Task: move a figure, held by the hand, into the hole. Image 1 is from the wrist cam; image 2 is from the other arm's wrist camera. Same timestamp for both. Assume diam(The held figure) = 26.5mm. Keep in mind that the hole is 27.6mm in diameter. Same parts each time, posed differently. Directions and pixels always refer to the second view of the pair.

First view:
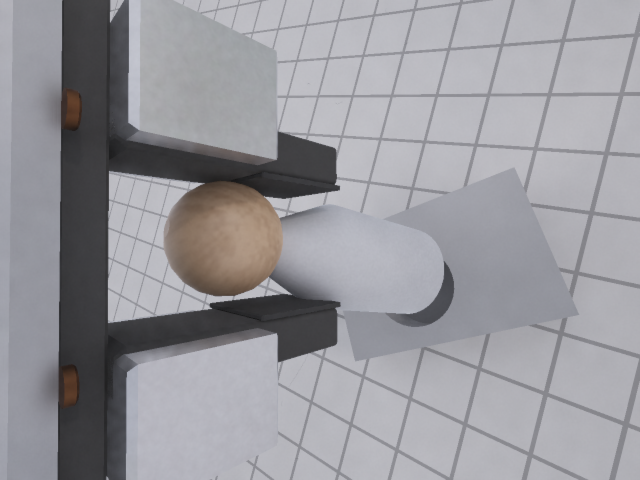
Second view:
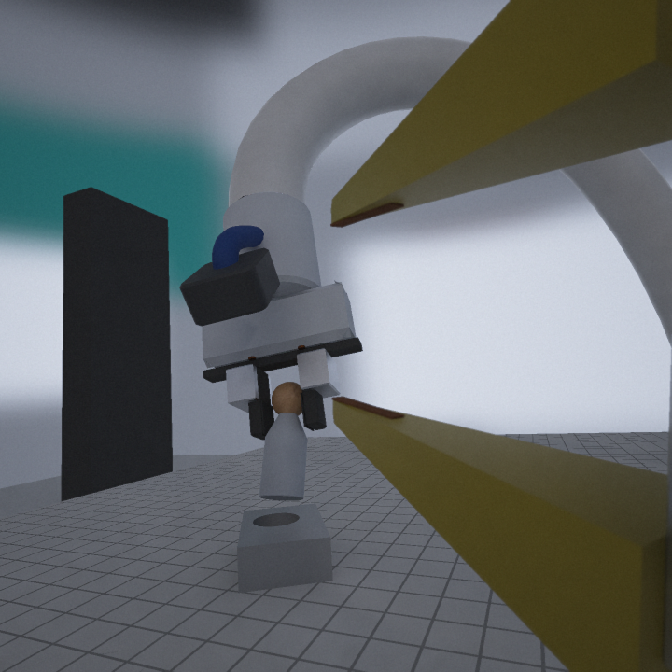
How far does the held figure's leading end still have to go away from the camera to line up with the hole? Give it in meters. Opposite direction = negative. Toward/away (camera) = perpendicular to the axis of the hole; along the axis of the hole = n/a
0.003

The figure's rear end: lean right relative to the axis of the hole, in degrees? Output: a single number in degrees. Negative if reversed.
8

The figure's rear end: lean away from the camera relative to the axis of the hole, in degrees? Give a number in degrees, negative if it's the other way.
19

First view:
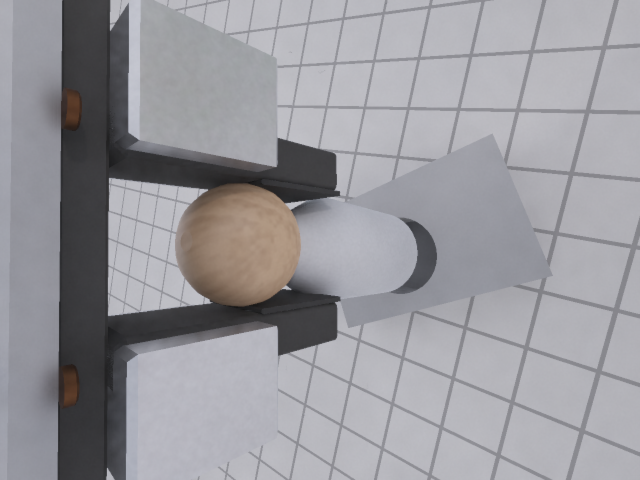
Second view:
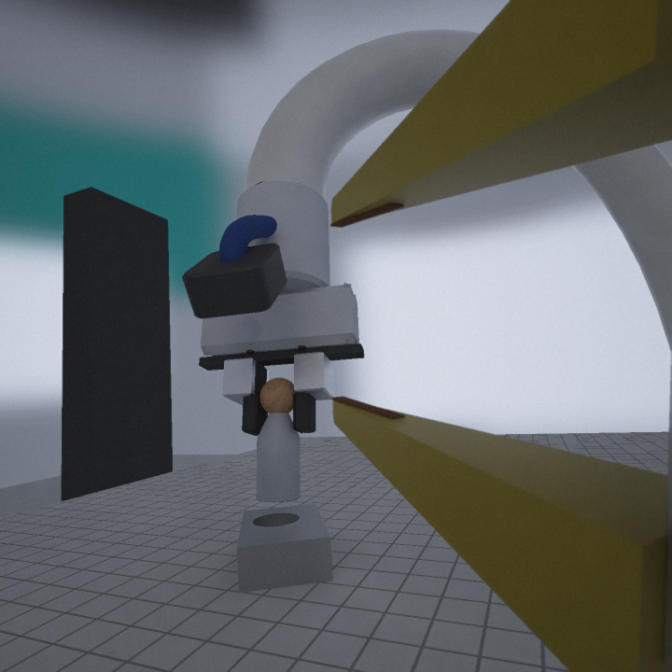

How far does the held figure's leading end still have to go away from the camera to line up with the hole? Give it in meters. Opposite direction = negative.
-0.002

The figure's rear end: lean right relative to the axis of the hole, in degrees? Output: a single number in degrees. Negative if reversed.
3

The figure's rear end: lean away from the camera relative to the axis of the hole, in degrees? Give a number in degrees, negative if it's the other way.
3

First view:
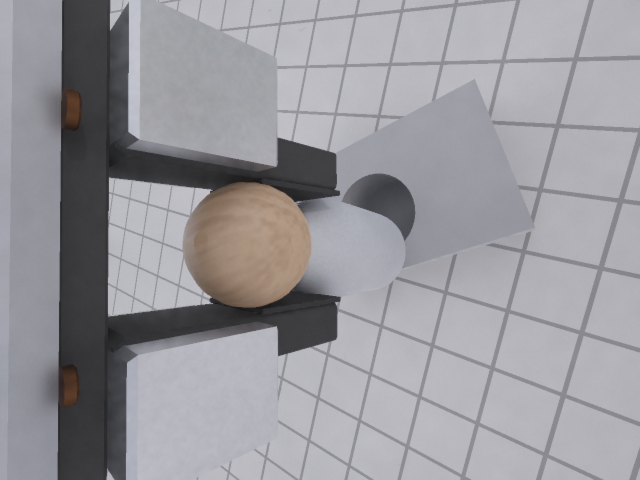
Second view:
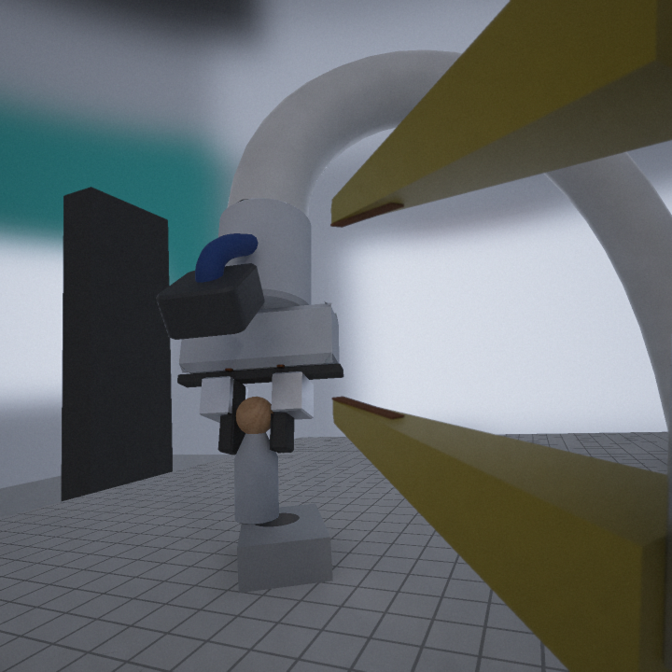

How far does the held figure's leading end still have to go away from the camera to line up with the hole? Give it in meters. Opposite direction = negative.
-0.006

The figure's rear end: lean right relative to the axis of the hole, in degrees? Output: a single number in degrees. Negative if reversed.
1

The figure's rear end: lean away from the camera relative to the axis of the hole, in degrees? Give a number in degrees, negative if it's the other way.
-2

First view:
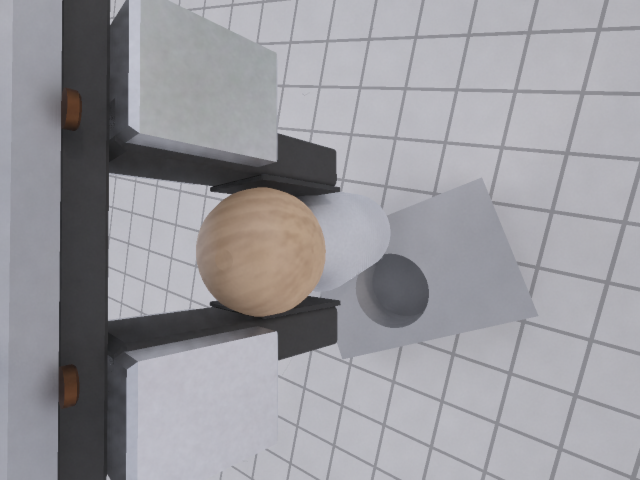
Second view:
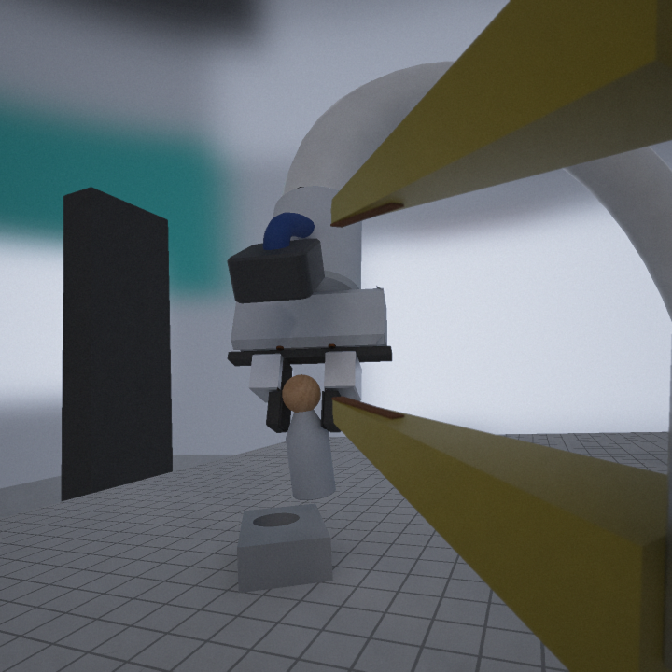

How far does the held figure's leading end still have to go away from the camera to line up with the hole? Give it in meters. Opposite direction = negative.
-0.003

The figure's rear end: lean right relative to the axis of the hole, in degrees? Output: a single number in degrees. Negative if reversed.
-5

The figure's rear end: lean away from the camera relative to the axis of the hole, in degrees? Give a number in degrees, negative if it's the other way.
-4

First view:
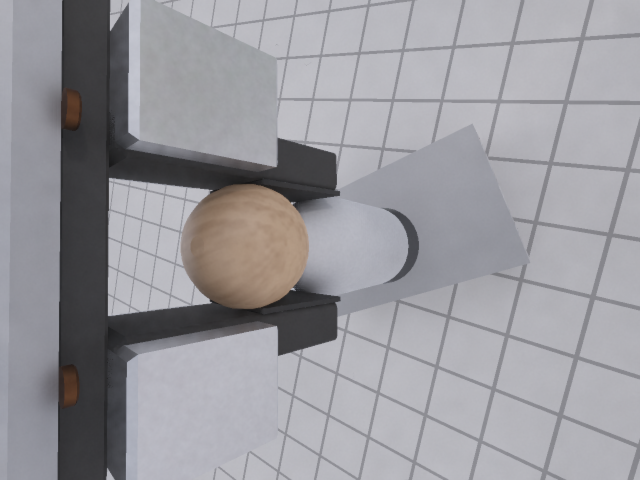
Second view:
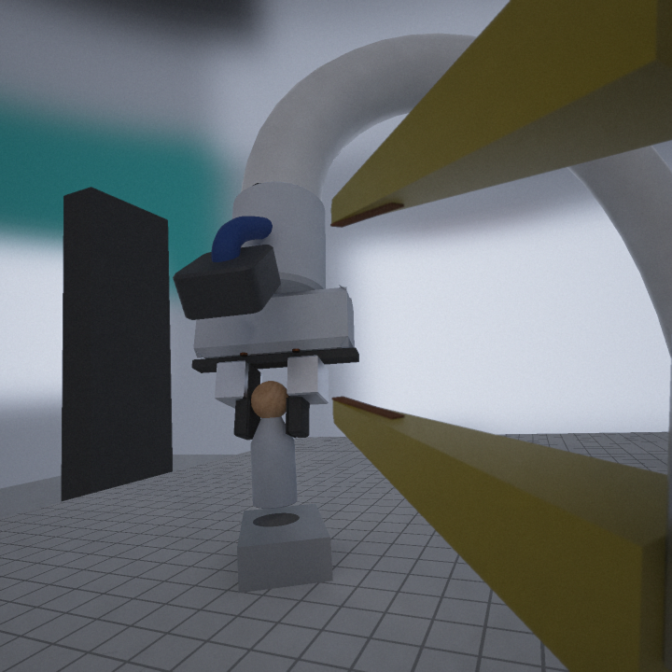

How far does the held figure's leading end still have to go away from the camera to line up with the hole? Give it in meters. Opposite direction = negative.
0.000

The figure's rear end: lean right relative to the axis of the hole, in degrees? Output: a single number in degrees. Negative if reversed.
0

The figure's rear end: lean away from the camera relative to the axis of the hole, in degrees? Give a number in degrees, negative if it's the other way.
0

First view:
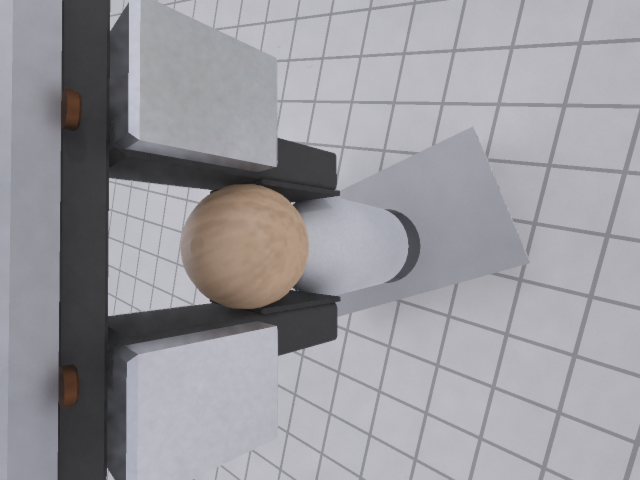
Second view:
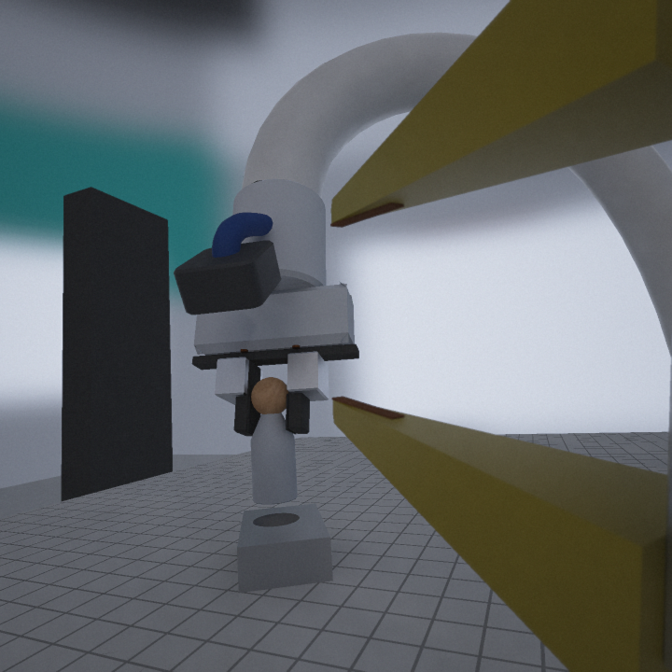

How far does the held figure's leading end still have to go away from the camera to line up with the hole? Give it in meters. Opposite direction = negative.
0.000

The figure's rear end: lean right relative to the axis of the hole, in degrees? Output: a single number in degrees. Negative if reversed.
0

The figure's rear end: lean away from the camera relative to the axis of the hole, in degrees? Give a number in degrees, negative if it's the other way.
0
